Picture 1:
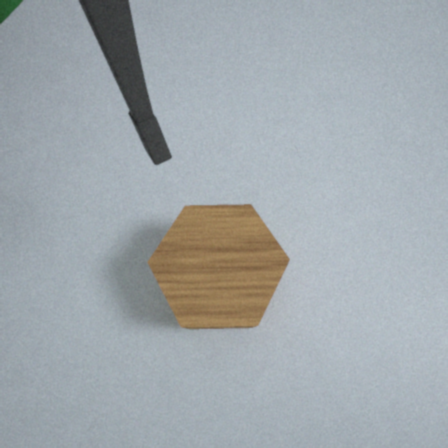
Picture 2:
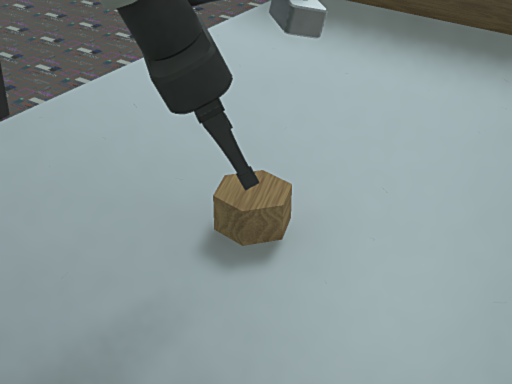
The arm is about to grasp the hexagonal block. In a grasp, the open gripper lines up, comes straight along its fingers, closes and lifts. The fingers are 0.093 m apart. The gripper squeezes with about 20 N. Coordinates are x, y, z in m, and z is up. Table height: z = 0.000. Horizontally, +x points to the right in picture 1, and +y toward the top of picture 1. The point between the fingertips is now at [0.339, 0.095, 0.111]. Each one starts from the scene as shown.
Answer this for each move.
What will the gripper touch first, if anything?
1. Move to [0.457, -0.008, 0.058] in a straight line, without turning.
Nothing
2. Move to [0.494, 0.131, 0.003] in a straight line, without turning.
The hexagonal block
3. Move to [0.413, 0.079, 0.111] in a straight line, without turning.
Nothing
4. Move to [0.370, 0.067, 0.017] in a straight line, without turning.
The hexagonal block
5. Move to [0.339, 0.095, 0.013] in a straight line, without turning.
The hexagonal block
